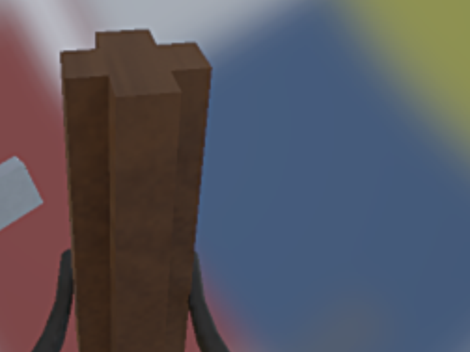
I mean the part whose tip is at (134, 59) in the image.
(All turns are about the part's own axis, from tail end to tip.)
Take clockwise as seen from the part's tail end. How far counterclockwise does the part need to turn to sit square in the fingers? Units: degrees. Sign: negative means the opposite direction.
+10
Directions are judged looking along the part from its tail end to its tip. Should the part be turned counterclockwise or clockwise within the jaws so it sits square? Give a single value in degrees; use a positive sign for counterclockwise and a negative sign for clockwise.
+10
